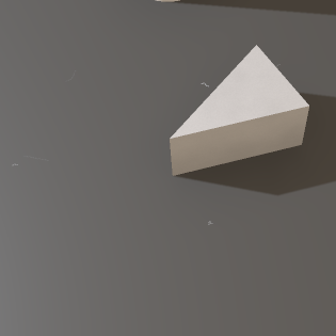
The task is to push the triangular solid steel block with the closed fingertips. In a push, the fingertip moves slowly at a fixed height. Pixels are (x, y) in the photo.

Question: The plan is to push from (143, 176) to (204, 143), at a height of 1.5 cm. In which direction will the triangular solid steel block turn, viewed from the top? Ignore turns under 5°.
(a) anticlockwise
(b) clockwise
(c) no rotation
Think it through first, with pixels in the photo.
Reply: In the photo, it goes mostly right.
The center of mass is at (244, 115). Projected to the push's height, it's at (244, 121).
The push's line passes through the center of mass.
Pushing right, through the center of mass, slides it with almost no turn.
Answer: c
